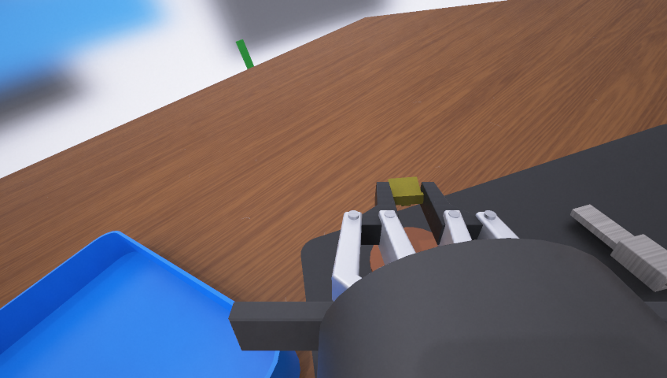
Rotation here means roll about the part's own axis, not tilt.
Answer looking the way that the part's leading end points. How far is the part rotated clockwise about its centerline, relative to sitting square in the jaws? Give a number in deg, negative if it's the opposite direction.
-8
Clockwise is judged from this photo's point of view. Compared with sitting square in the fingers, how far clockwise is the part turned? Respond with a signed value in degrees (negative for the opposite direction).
-8
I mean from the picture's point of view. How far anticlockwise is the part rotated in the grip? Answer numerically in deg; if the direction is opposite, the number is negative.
8
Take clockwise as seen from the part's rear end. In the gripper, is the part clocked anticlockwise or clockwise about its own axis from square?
Anticlockwise
